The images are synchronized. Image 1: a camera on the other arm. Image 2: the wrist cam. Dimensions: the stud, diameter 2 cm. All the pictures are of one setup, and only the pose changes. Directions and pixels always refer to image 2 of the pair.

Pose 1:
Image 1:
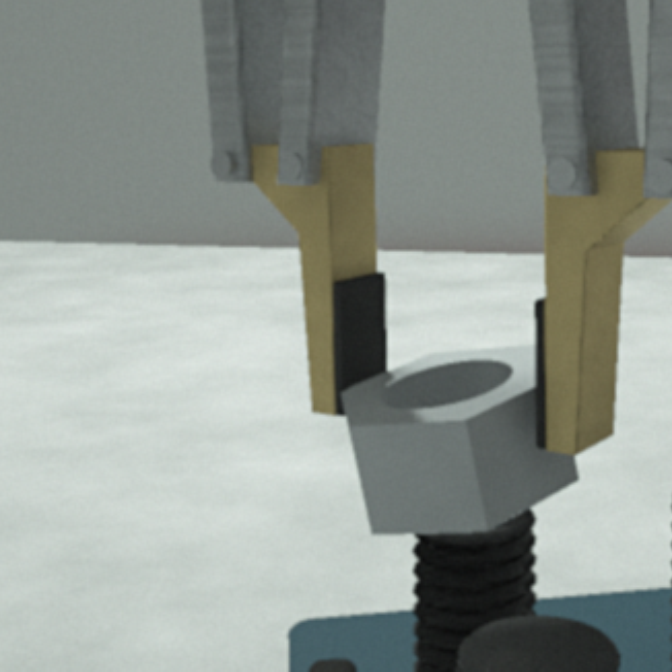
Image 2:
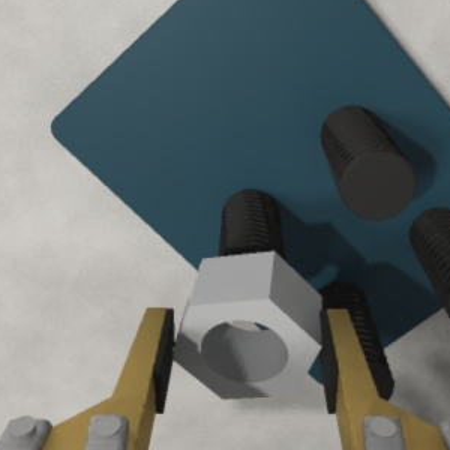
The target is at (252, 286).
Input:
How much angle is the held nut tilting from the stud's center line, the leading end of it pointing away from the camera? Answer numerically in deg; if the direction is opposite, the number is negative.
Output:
-9

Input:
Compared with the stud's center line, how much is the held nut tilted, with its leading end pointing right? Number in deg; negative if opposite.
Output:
7

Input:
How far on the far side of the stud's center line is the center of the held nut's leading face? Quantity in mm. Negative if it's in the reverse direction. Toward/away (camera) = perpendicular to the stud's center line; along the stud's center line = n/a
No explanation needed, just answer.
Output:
2

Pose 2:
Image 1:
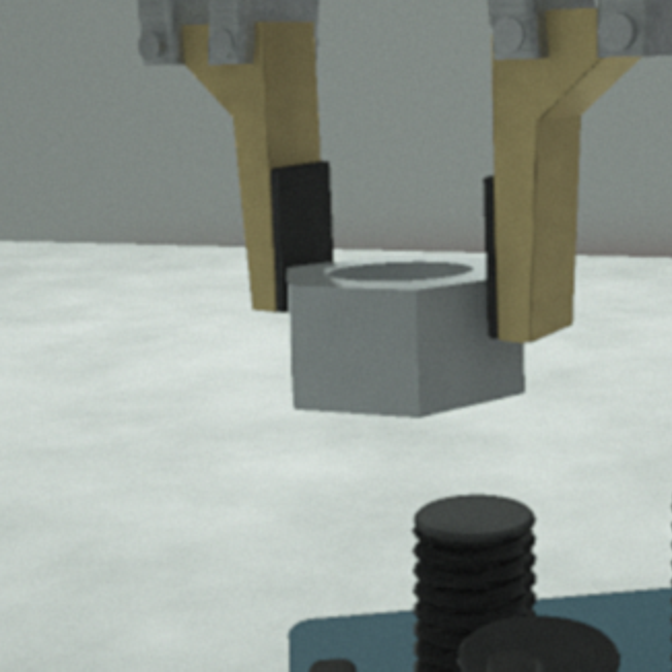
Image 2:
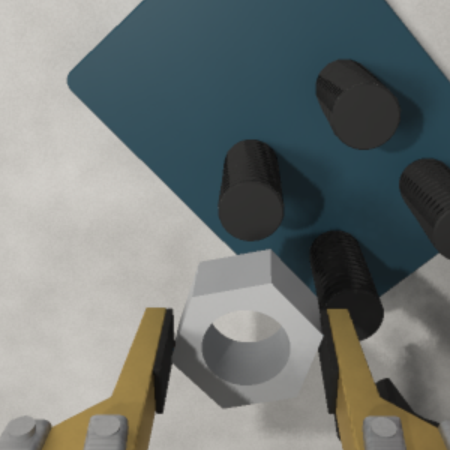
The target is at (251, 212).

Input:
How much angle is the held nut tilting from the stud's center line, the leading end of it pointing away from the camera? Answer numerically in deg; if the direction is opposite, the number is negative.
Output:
0

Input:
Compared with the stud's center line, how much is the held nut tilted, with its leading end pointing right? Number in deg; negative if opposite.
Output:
1

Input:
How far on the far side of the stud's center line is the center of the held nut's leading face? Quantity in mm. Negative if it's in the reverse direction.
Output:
17
